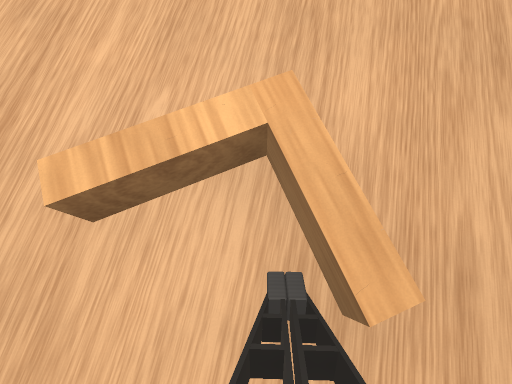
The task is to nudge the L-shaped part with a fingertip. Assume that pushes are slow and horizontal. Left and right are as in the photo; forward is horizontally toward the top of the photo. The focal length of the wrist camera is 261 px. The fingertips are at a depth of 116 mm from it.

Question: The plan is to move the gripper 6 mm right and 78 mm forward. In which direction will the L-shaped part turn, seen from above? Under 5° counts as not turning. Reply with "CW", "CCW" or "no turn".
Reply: CCW

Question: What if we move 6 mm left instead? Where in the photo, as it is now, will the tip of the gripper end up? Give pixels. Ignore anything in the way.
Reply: (271, 281)

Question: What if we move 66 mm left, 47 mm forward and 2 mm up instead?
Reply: (149, 182)

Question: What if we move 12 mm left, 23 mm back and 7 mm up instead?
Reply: (257, 342)
